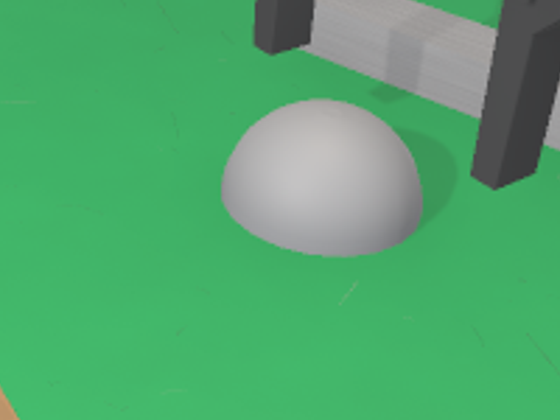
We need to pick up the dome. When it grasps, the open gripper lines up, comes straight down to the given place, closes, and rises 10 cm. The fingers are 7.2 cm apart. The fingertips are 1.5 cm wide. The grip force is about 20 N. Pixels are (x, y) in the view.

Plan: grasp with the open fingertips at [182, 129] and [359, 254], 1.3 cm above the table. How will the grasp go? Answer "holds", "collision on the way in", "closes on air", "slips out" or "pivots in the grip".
slips out
